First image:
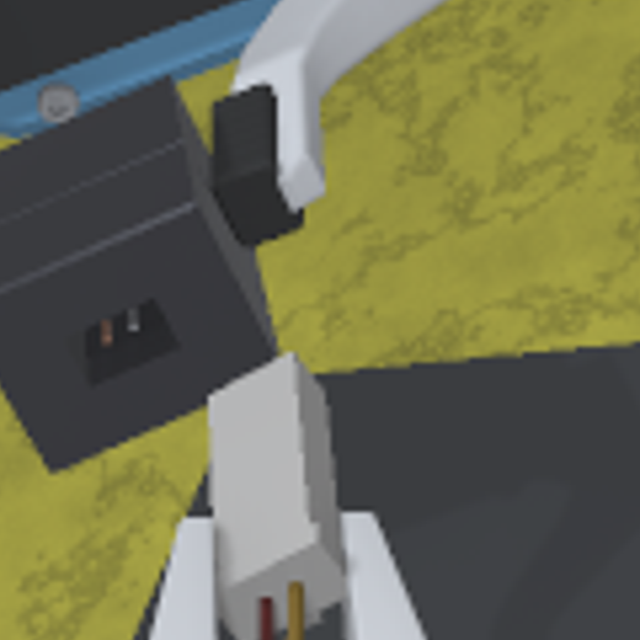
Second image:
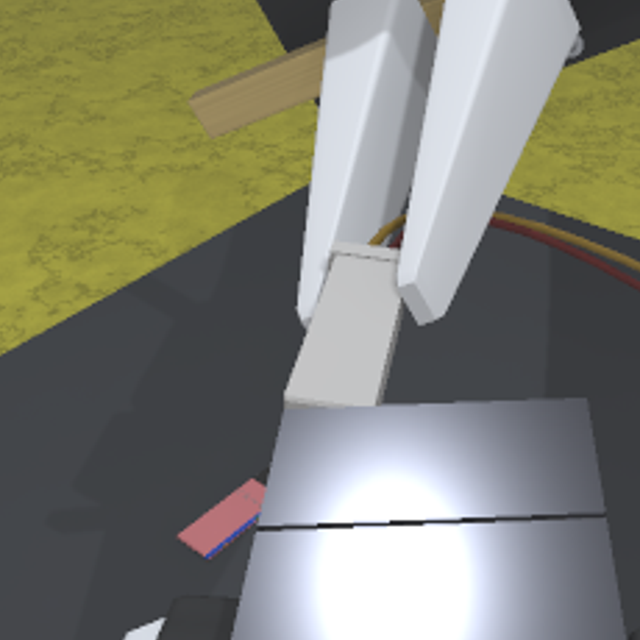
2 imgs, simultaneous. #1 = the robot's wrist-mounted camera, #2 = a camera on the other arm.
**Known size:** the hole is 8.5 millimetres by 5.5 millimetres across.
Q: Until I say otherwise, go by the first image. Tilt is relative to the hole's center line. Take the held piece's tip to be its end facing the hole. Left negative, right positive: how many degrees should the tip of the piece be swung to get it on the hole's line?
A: -5.1°

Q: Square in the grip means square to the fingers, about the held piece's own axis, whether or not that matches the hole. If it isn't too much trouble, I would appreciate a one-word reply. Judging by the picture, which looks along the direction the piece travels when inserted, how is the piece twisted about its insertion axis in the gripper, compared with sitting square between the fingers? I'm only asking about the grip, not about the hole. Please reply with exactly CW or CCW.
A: CCW

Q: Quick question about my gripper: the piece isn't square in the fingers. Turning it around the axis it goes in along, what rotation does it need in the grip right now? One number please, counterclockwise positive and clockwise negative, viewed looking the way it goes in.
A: -31.2°

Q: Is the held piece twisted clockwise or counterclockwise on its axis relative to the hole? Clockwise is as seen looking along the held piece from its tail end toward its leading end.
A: Counterclockwise

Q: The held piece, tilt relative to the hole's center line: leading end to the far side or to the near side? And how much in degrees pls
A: 1.9° to the near side

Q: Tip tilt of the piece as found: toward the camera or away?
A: As found, the tip is tilted 1.9° toward the camera.

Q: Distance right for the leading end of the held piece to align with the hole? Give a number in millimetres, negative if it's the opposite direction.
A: -11

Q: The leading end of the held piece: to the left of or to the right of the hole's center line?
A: Right
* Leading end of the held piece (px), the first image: (266, 392)
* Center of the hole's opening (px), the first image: (122, 343)
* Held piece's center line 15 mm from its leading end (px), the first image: (275, 514)
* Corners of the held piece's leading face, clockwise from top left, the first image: (208, 393), (293, 348), (325, 391), (240, 435)
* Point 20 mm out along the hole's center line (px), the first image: (140, 487)
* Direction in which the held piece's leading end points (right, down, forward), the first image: [-0.06, -0.42, 0.90]
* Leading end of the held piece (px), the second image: (326, 425)
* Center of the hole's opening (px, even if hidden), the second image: (442, 493)
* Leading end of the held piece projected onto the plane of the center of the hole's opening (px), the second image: (309, 527)
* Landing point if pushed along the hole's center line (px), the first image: (250, 320)

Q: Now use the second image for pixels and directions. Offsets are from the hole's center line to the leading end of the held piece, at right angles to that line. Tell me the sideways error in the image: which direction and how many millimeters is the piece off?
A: Left, 10 mm

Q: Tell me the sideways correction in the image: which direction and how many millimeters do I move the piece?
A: Right, 10 mm
